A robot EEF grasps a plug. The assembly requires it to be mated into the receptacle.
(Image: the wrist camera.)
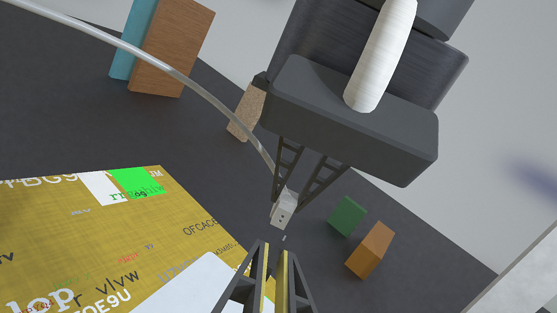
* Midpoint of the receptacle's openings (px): (281, 218)
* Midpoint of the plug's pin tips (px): (283, 238)
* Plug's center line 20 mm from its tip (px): (274, 257)
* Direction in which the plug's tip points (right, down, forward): [0.26, -0.19, 0.95]
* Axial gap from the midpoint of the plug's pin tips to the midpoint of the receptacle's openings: 19.1 mm
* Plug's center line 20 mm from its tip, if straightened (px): (279, 260)
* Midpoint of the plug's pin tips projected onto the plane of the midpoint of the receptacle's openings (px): (287, 221)

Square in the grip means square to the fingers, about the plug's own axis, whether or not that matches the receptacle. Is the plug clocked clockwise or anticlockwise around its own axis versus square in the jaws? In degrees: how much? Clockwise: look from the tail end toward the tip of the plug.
Hard to tell from this view: somewhere between 8 degrees clockwise and 27 degrees anticlockwise. I'd look again from closer, or from another side.

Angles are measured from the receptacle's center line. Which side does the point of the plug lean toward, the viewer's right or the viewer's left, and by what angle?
The viewer's right, 9°

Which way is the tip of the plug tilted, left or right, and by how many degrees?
Right, 9 degrees

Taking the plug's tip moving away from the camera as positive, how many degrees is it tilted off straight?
3°

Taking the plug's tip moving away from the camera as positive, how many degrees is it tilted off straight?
3°

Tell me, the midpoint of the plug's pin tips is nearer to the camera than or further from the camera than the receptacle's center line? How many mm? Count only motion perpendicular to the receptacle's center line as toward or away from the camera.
1.0 mm further

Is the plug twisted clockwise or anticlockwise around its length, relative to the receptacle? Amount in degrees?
Unclear from this view: probably between 31 degrees clockwise and 4 degrees anticlockwise. I'd look again from closer, or from another side.
